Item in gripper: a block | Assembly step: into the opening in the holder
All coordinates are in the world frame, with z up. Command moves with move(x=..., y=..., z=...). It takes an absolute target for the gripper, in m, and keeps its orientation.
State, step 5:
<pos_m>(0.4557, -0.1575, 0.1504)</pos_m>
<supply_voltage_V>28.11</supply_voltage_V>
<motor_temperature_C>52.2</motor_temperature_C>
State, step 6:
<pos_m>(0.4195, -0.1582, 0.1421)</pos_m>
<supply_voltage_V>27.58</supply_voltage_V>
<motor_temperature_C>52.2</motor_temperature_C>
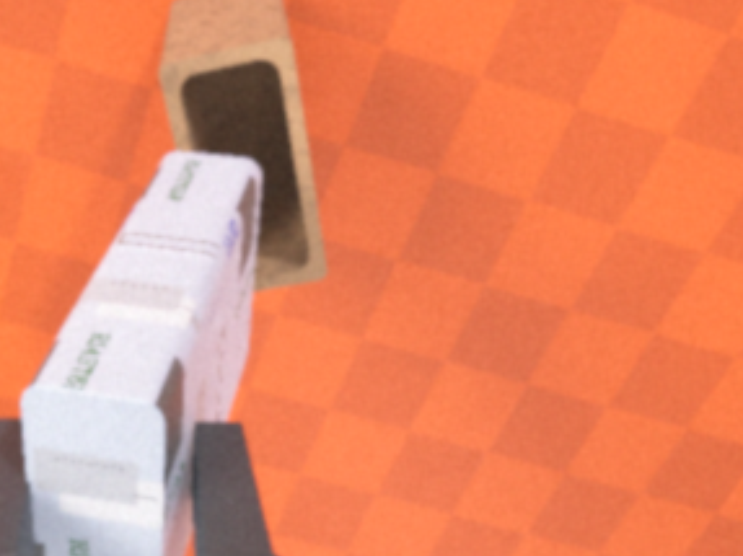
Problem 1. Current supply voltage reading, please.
27.58 V
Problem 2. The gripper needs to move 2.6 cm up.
move(x=0.4195, y=-0.1582, z=0.1681)
